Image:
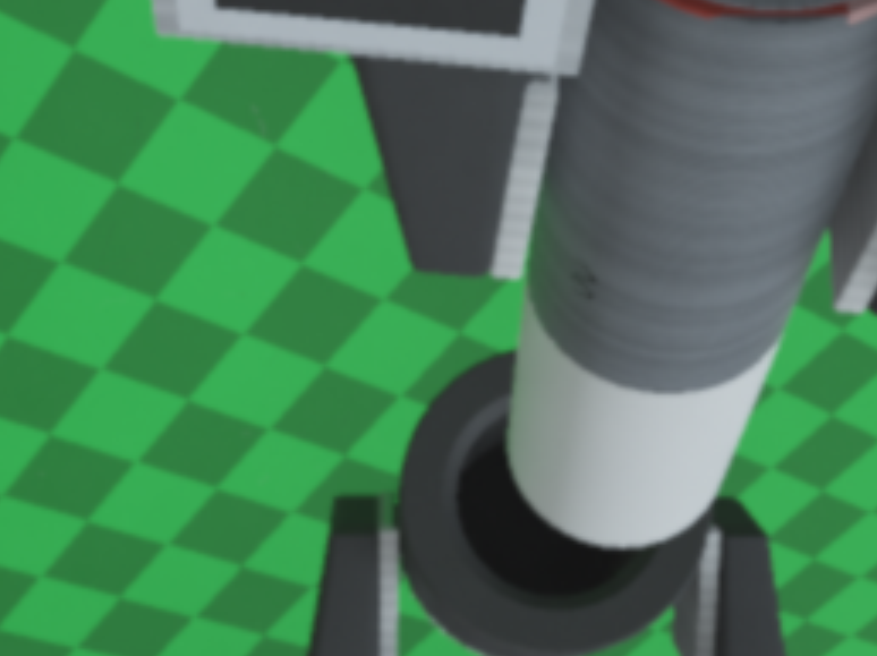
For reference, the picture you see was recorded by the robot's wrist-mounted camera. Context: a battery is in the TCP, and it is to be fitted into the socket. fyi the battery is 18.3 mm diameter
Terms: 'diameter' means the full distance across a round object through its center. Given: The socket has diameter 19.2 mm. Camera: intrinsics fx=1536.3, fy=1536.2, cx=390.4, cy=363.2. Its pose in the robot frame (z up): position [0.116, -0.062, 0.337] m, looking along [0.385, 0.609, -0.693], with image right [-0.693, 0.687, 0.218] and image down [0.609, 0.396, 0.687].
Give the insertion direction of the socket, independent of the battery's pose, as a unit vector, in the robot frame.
[0.52, 0.68, -0.52]
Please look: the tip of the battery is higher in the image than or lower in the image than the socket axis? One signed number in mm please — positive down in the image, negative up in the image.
-1
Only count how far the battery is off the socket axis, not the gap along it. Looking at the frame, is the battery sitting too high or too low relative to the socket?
Too high
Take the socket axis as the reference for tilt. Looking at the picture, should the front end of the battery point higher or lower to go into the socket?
higher
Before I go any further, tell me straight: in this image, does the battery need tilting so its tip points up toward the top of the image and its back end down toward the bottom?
Yes
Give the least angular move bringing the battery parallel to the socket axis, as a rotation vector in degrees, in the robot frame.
[-11, 10, 2]
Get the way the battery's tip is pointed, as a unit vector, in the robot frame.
[0.61, 0.74, -0.29]
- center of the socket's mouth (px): (555, 495)
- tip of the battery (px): (615, 447)
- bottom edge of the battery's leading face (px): (622, 548)
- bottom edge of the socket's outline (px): (558, 595)
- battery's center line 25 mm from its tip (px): (653, 298)
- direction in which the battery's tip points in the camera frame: [0.02, 0.47, 0.88]
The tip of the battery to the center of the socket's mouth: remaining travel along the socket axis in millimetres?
Hard to tell from nearly end-on: about 15 to 31 mm. A look from the side would settle it.
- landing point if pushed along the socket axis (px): (585, 481)
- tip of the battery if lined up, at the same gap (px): (581, 463)
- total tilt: 15°
